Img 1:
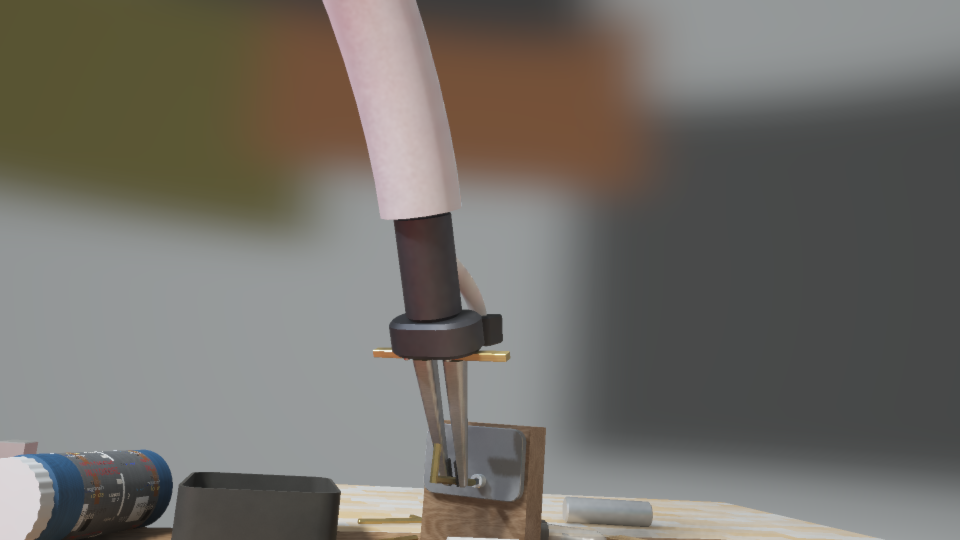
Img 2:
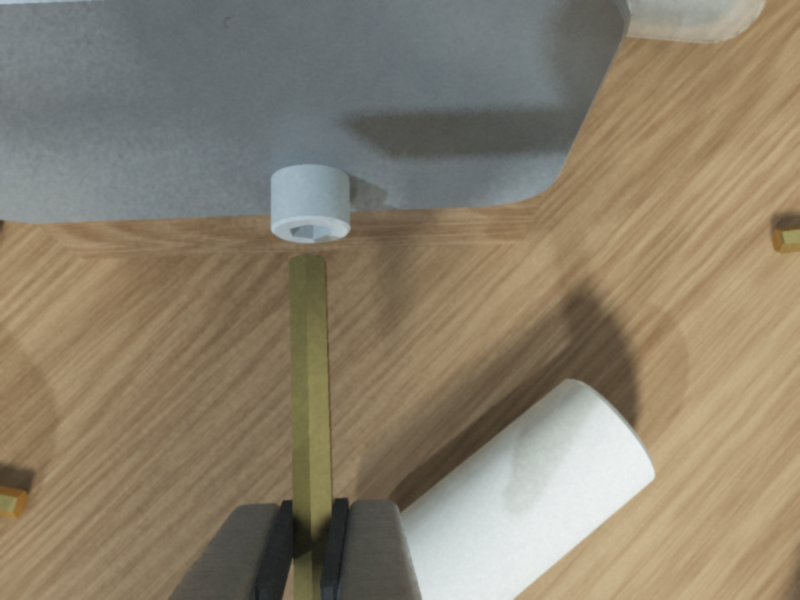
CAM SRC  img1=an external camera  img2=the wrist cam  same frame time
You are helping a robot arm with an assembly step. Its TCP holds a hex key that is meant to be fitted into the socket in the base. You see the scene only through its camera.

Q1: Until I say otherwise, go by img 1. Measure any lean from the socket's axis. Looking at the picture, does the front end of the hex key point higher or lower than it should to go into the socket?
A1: lower

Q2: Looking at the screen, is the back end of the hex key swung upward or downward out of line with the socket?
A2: upward

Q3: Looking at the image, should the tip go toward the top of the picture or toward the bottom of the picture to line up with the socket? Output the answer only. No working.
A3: Up

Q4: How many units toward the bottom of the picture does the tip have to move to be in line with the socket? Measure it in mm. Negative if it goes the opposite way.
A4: -0.8

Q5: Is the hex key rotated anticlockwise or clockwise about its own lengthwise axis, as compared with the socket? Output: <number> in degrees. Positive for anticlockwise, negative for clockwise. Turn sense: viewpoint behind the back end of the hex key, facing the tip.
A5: 0

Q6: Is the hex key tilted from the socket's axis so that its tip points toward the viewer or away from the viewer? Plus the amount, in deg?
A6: 2° away

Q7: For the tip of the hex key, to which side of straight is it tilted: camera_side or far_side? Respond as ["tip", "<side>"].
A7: ["tip", "far_side"]

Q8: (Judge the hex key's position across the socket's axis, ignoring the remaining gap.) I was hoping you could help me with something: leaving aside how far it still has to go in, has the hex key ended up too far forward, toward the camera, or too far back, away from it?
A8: back

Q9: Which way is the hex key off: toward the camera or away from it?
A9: Away from the camera, 0.7 mm.

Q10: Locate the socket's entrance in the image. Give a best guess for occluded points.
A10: [476, 481]

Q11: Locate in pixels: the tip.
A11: [473, 482]

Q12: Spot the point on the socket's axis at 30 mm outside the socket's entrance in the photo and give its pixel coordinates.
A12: [459, 483]

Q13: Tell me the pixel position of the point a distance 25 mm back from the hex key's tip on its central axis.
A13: [460, 481]

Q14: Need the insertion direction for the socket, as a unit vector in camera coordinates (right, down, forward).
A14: [0.42, 0.20, 0.89]

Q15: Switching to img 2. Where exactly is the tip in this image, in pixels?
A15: [307, 259]

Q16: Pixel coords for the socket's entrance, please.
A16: [310, 231]

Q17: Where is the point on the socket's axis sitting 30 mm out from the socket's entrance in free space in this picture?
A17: [313, 449]

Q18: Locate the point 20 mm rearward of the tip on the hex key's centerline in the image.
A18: [311, 400]

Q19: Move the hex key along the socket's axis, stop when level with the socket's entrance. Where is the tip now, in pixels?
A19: [307, 234]

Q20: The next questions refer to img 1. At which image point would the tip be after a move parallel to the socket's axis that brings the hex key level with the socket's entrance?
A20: [475, 482]
